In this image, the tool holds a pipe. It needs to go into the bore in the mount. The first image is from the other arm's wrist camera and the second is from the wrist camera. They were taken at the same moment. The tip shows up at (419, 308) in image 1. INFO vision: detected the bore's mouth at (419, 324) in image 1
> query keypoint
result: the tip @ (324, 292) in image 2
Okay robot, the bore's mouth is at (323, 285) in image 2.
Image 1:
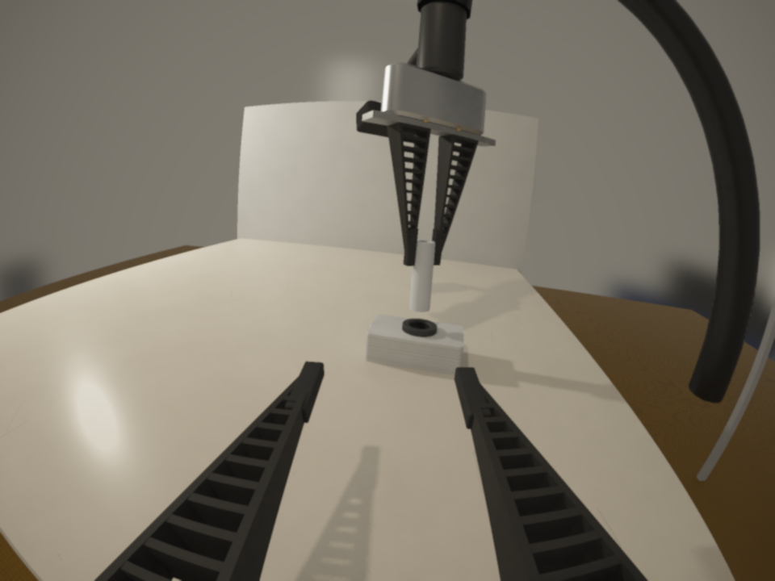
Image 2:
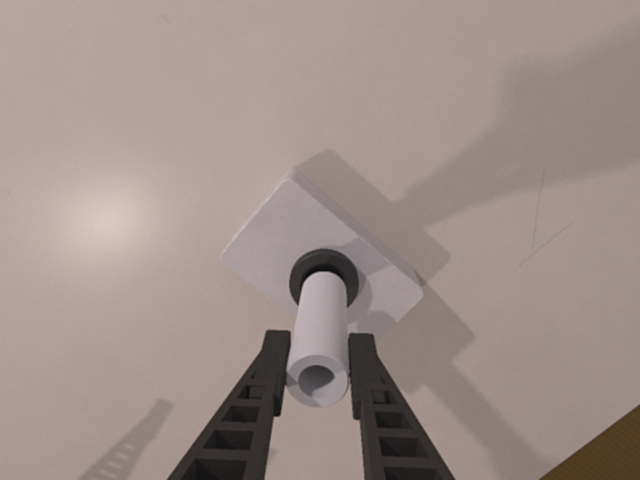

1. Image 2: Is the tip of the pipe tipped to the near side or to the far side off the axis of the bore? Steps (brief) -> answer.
If it were straight, the pipe would be seen about 26° from end-on
It's seen about 25° from end-on
Its rear end leans 26 - 25 = 1° to the near side, so its tip points to the far side
So: Far side
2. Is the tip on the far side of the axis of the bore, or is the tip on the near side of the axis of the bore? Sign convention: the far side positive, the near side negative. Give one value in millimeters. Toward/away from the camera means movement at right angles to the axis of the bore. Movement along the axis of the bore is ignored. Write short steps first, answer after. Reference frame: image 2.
Image 2: tip at (324, 292), bore at (323, 285)
Image 1: tip at (419, 308), bore at (419, 324)
Let g be the gap along the axis, d the offset away from image 2's camera, and s the offset to the right in image 2
s ≈ 0.2 mm
In image 2 it looks 2.7 mm out along the axis: 0.43 g + 0.9 d = 2.7
In image 1 it looks 14.0 mm out along the axis: 0.93 g - 0.29 d + 0.21 s = 14.0
Solving: g = 13.9 mm, d = -3.6 mm
So: -3.6
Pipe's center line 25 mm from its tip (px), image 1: (421, 282)
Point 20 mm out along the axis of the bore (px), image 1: (422, 303)
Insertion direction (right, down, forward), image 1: [-0.08, 0.96, 0.28]
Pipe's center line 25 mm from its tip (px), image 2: (321, 320)
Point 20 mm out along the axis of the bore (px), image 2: (323, 306)
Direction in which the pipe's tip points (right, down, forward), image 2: [0.05, -0.29, 0.96]
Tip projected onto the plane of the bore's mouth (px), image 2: (324, 278)
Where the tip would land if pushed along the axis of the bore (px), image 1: (417, 323)
